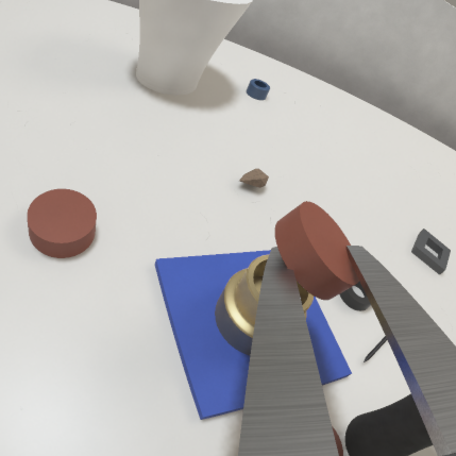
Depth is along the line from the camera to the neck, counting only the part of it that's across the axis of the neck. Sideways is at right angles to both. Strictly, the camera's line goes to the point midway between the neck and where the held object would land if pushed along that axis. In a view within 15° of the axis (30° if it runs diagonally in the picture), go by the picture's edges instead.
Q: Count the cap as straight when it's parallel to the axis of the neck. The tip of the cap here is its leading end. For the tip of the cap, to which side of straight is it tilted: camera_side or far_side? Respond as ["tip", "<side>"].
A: ["tip", "camera_side"]
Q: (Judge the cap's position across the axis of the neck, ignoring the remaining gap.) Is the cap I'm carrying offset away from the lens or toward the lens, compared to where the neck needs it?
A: It's offset toward the lens.
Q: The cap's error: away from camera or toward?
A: Toward the camera.
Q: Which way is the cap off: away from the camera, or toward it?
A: toward
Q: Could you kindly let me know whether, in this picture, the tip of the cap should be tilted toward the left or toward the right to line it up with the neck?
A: The tip should be tilted toward the right.
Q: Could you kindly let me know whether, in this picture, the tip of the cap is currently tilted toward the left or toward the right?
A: The tip is tilted toward the left.
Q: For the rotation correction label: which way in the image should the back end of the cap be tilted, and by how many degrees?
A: Left, 18°
